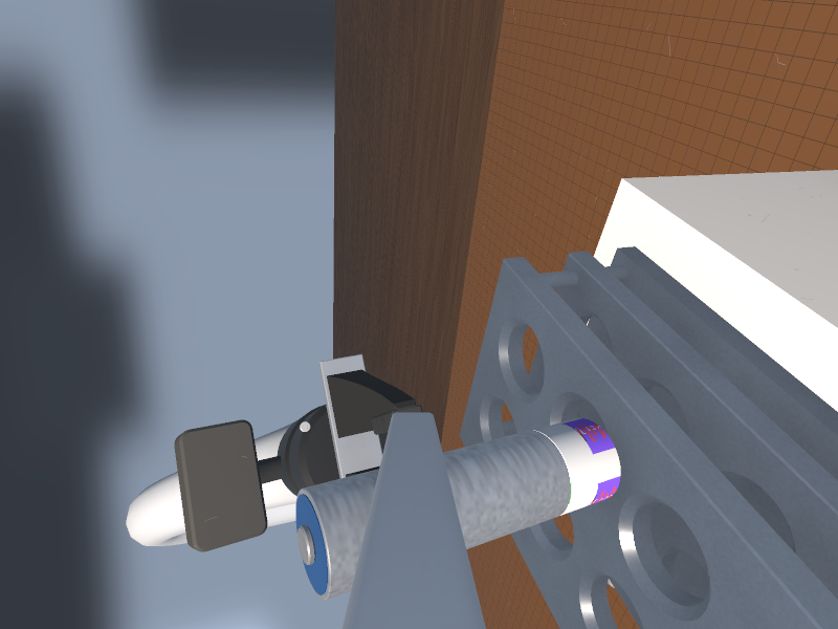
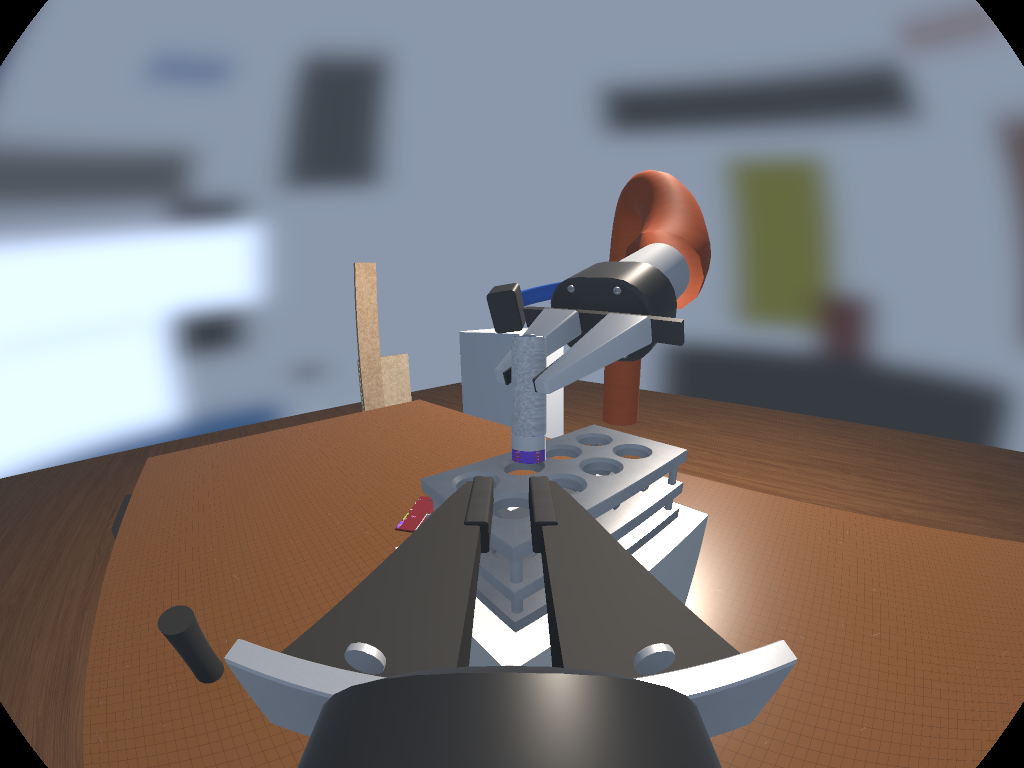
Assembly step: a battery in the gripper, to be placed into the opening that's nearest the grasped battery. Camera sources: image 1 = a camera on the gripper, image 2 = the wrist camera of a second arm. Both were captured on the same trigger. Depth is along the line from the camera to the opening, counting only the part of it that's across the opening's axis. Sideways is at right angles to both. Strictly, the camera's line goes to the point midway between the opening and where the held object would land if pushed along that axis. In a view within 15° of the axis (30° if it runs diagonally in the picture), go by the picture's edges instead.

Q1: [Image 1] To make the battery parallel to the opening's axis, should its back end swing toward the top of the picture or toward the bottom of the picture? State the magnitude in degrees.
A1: 2 degrees up
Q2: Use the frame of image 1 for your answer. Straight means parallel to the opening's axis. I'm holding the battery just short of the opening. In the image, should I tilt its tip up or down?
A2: Down
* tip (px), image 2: [528, 459]
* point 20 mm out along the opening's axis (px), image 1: [503, 459]
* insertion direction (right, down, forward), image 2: [0.03, 0.98, 0.20]
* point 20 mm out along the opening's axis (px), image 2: [521, 429]
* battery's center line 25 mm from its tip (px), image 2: [528, 413]
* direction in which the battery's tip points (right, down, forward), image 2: [0.00, 1.00, 0.06]
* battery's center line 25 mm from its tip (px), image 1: [500, 485]
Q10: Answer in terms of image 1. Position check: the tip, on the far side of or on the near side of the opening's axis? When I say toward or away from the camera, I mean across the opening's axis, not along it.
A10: near side
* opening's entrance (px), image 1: [578, 442]
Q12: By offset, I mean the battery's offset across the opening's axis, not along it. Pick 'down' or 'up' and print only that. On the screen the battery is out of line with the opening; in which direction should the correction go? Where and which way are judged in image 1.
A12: up
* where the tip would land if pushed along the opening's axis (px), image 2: [528, 462]
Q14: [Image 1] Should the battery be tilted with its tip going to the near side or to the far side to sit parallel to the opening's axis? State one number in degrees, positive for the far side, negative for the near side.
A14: -8
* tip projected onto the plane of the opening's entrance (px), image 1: [594, 457]
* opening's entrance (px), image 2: [522, 465]
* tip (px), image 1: [589, 458]
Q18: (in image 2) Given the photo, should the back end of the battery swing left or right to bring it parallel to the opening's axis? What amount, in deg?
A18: 1 degree left
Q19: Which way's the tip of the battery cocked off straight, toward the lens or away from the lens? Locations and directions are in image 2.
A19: Toward
